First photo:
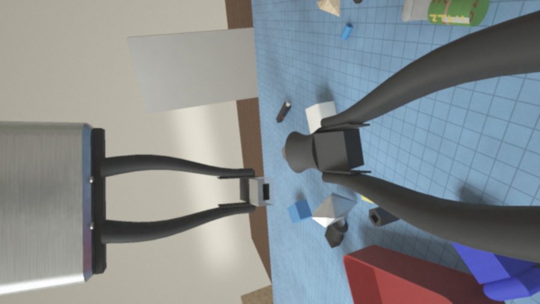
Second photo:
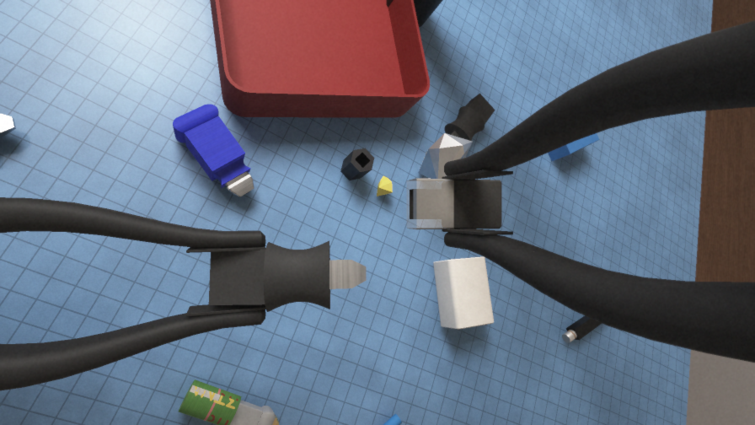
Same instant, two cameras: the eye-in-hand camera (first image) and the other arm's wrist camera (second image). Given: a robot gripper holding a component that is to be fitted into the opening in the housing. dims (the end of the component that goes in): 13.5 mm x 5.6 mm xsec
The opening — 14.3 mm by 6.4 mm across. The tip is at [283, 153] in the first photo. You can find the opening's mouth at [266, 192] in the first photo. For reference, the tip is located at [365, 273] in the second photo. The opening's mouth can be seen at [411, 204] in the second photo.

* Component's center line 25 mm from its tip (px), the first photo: [304, 151]
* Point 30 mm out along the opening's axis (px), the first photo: [283, 195]
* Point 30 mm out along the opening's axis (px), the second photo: [349, 203]
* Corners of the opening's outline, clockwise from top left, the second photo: [409, 189], [413, 188], [413, 219], [409, 219]
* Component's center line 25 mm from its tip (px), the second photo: [313, 275]
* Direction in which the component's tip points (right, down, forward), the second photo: [1.00, -0.02, 0.10]
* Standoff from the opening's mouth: 21.1 mm
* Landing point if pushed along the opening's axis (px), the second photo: [407, 271]
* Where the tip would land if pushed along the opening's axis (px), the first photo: [271, 153]
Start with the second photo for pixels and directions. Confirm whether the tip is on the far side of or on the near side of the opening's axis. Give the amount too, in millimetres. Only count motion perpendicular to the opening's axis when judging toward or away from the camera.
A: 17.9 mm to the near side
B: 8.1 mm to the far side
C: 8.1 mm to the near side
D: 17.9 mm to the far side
B
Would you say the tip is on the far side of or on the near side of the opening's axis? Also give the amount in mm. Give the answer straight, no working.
Far side, 8.1 mm
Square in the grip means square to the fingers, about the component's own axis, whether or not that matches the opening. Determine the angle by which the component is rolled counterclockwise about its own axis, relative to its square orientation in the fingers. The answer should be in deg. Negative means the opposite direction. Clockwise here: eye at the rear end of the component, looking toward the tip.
9.4
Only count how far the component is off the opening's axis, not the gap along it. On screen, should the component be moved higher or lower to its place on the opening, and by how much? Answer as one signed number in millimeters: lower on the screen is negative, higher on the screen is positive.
+32.8 mm
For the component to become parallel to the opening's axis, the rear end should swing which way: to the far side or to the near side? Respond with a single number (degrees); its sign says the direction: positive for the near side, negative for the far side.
7.6
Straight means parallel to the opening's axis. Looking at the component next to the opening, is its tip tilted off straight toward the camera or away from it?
Its tip is tilted off toward the camera.
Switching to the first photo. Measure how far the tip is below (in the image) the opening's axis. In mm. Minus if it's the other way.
-33.8
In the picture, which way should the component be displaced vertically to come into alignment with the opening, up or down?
Down
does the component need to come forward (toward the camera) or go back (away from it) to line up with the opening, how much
forward, 1.6 mm
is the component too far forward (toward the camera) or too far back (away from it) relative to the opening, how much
too far back, 1.6 mm
